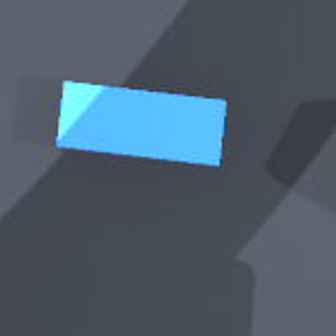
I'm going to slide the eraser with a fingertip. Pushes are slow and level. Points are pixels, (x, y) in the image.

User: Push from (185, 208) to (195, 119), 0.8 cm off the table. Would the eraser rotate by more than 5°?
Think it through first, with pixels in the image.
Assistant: In the image, it goes mostly up.
The center of mass is at (140, 124).
The push's line passes right of the center of mass.
Pushing up, right of the center of mass, turns it counterclockwise.
Answer: Yes.
